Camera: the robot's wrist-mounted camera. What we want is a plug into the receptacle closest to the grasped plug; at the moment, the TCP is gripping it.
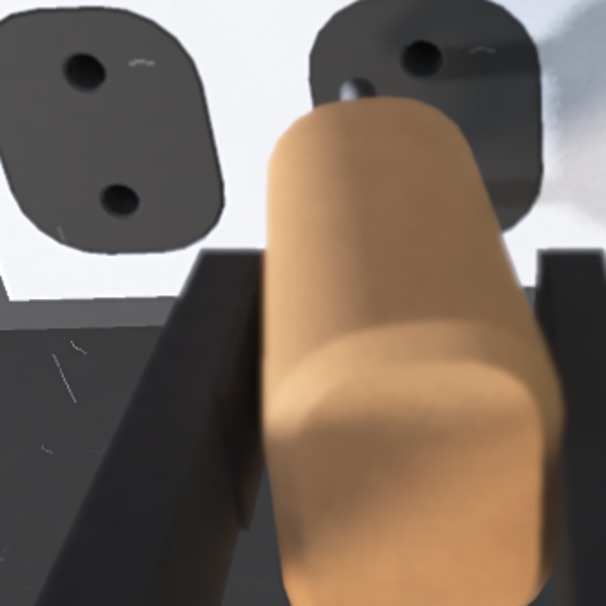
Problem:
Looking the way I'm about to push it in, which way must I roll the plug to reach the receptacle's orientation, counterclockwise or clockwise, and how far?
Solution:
Counterclockwise, 2.8°.
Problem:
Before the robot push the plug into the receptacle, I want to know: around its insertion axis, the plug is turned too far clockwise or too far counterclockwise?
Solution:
Too far clockwise
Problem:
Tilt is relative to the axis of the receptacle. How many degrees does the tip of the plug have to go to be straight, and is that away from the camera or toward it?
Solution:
5.9°, toward the camera
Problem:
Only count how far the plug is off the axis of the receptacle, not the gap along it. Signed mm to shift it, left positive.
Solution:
-7.4 mm
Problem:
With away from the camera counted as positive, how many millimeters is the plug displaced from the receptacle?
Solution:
2.9 mm
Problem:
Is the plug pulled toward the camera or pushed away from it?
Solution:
pushed
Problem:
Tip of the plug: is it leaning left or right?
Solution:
Left.
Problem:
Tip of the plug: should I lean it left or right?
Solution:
Right.
